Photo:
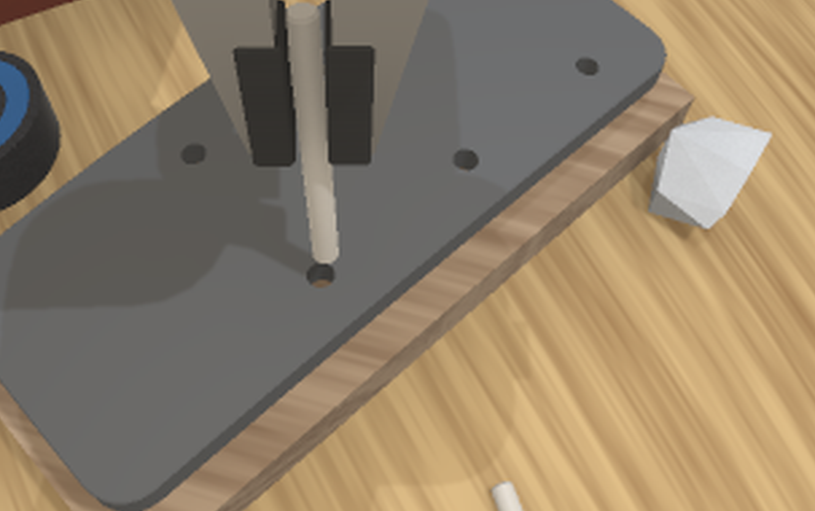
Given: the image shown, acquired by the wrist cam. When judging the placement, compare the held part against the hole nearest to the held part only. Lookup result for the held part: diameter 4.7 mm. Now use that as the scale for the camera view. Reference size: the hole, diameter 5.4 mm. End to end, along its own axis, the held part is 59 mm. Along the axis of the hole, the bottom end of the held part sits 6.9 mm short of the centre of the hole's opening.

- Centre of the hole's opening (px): [320, 275]
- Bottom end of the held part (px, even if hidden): [326, 254]
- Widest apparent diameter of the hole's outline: 28 px
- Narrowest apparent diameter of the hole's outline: 25 px
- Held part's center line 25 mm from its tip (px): [317, 168]
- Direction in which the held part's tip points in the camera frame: [0.04, 0.41, 0.91]
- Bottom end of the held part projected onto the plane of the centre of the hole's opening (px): [327, 272]
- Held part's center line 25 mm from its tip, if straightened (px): [319, 179]

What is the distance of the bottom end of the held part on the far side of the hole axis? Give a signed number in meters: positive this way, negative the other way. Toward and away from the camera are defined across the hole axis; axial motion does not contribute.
0.0005

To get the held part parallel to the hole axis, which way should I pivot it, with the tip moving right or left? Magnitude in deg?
1 degree left

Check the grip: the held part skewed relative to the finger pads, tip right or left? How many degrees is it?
2 degrees right

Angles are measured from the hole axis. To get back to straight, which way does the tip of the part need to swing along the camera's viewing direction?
Away from the camera
